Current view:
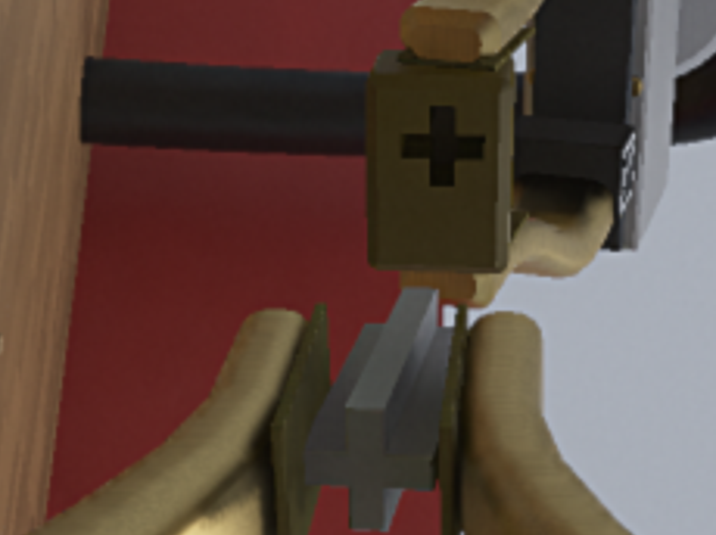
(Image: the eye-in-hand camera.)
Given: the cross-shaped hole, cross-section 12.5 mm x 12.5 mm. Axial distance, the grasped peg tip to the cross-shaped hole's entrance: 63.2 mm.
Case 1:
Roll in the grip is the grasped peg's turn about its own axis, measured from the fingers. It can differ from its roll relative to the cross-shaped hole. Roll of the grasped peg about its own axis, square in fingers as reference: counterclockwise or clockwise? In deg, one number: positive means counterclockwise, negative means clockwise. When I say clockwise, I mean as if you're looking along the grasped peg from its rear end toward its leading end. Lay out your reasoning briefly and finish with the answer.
Across its leading end, its midline runs from x=366, y=337 to x=477, y=342
Square in the fingers, that would run from x=366, y=337 to x=477, y=341
So it's rolled about 0°
Answer: 0
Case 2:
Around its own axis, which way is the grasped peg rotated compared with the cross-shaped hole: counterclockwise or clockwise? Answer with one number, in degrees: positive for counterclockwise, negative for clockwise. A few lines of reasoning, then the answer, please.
Across its leading end, its midline runs from x=366, y=337 to x=477, y=342
Matched to the cross-shaped hole, that would run from x=366, y=335 to x=477, y=343
So it's rolled about 2° counterclockwise
Answer: 2
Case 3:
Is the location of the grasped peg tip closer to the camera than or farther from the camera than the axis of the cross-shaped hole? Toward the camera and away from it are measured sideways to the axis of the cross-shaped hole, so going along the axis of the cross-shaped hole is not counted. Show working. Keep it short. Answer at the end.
Leading end at x=421, y=339, cross-shaped hole at x=442, y=146
Gap along the axis ≈ 63.2 mm
Pushed straight in, it lands at x=456, y=156
Its miss has a component of 7.0 px farther from the camera
Scale that way ≈ 6.39 px/mm
Offset = 7.0 / 6.39 = 1.1 mm
Answer: farther
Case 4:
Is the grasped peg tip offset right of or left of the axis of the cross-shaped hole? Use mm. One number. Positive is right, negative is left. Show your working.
Leading end at x=421, y=339, cross-shaped hole at x=442, y=146
Gap along the axis ≈ 63.2 mm
Pushed straight in, it lands at x=456, y=156
Its miss has a component of 15.8 px right
Scale that way ≈ 6.75 px/mm
Offset = 15.8 / 6.75 = 2.3 mm
Answer: 2.3
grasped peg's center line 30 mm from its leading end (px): x=366, y=471
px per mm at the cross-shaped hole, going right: 6.8
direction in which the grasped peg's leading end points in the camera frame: [0.11, -0.31, 0.94]
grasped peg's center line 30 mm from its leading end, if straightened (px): x=394, y=483
